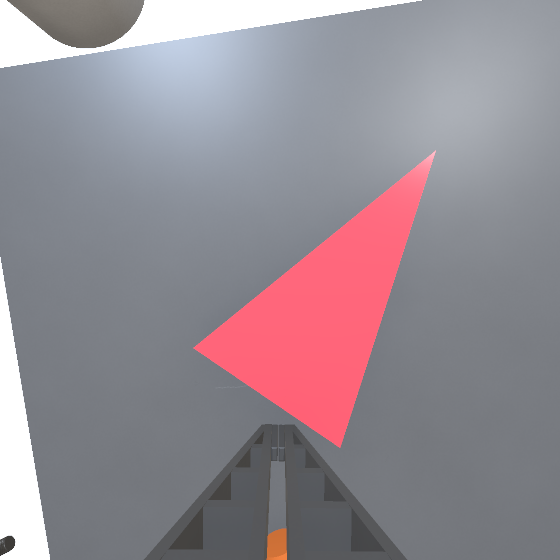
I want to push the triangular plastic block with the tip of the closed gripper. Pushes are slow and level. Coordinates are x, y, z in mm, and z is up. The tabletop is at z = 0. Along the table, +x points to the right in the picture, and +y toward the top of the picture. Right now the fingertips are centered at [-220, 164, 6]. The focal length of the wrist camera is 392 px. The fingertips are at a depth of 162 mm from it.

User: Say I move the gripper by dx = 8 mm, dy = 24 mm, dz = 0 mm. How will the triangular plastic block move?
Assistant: It slides along with almost no turn.
